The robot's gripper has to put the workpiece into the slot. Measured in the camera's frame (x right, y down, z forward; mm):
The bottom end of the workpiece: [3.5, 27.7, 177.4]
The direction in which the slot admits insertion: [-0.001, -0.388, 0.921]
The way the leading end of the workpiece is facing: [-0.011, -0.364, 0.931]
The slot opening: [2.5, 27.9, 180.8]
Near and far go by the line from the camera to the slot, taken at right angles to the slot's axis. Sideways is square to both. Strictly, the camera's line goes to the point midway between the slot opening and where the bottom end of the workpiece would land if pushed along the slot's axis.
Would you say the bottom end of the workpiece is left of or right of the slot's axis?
Right

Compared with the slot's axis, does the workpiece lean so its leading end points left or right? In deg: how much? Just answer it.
1° left

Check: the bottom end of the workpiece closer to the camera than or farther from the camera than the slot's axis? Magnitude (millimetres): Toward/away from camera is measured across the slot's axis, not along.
1.4 mm closer

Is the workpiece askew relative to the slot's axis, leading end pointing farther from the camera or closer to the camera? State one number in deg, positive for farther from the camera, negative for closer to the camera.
1
